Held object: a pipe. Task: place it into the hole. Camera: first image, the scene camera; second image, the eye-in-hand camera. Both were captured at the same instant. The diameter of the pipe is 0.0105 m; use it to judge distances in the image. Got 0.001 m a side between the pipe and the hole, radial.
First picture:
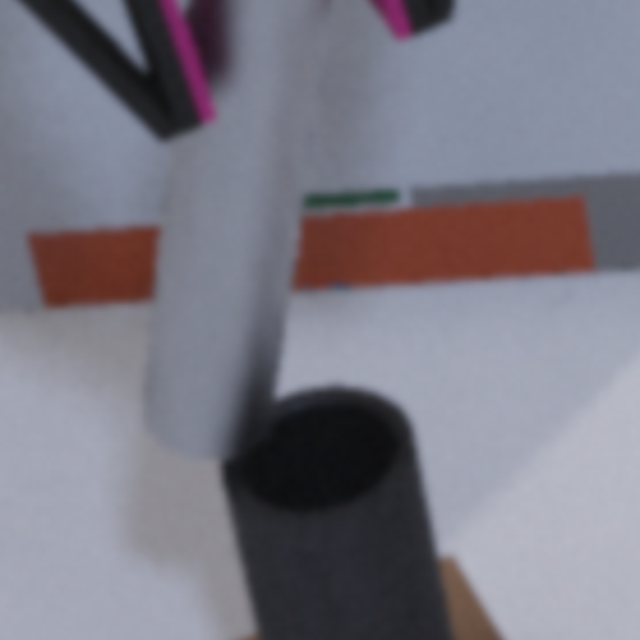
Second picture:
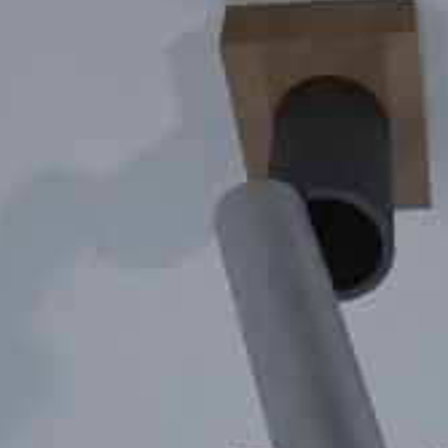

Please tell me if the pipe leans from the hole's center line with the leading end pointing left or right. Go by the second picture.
Left
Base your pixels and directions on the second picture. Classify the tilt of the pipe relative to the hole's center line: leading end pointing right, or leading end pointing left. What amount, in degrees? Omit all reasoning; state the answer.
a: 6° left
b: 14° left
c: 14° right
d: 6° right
b
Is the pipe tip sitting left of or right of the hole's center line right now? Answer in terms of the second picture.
Left
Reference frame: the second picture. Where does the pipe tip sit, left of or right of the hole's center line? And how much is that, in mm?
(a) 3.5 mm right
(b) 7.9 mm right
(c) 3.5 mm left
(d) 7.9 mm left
d
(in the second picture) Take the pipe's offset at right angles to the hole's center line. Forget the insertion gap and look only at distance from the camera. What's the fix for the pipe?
Move it away from the camera.
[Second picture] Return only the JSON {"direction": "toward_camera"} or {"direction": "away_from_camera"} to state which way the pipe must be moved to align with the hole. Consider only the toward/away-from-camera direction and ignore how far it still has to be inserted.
{"direction": "away_from_camera"}
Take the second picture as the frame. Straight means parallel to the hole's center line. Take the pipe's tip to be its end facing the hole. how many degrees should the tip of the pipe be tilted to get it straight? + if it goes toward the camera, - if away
-7°
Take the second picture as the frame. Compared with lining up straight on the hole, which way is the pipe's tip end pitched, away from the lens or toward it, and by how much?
Toward the lens, 7°
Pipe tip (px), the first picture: (207, 412)
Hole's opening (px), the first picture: (317, 453)
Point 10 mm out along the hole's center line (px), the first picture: (297, 356)
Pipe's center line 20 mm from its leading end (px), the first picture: (230, 226)
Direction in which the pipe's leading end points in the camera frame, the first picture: [-0.13, 0.83, 0.54]
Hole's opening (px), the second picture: (328, 247)
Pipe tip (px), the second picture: (260, 218)
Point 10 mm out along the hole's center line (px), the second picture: (327, 297)
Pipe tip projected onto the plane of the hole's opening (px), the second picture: (262, 205)
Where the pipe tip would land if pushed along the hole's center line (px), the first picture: (213, 437)
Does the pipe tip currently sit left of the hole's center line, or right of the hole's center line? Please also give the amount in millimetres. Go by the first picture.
7.8 mm left
